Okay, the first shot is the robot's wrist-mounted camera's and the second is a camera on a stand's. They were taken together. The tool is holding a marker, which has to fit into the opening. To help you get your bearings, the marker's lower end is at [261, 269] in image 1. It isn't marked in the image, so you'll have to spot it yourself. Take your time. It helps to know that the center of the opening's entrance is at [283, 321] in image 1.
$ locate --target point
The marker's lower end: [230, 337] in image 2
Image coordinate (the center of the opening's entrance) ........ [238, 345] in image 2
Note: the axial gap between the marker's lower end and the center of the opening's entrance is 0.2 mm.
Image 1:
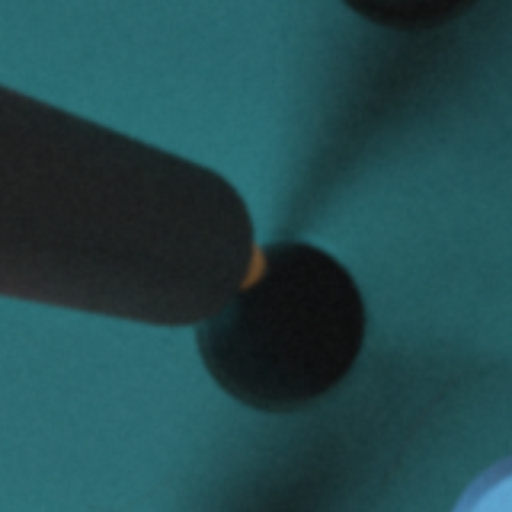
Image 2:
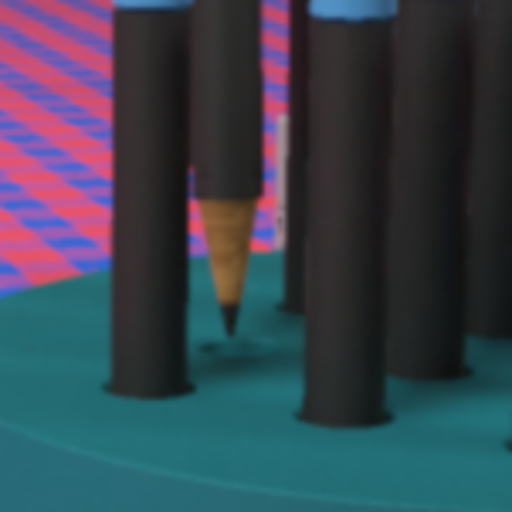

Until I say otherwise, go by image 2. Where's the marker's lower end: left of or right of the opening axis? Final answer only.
left
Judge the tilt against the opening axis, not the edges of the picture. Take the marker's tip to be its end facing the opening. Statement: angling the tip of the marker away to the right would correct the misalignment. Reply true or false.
false
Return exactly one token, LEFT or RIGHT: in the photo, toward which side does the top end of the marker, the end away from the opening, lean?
LEFT
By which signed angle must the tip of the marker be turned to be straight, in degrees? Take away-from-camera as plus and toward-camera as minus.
+5°
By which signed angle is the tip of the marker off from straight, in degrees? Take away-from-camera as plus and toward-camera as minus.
-5°
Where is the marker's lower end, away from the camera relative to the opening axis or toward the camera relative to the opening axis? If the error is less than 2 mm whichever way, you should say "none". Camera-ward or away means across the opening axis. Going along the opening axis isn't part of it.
away
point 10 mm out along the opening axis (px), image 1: [254, 325]
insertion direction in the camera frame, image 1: [0.31, -0.07, 0.95]
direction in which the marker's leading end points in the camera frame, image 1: [0.35, 0.02, 0.94]
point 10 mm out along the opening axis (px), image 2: [239, 287]
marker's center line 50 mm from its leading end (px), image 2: [226, 45]
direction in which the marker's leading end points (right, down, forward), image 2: [0.04, 0.99, 0.11]
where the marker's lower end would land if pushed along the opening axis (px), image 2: [230, 338]
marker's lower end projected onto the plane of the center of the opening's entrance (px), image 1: [262, 269]
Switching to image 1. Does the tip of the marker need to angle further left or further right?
Further left
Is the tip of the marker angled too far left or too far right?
Too far right
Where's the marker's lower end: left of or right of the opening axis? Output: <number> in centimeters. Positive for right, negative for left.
-0.18
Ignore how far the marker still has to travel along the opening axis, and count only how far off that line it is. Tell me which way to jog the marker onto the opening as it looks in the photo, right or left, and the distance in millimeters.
Right, 1.8 millimeters
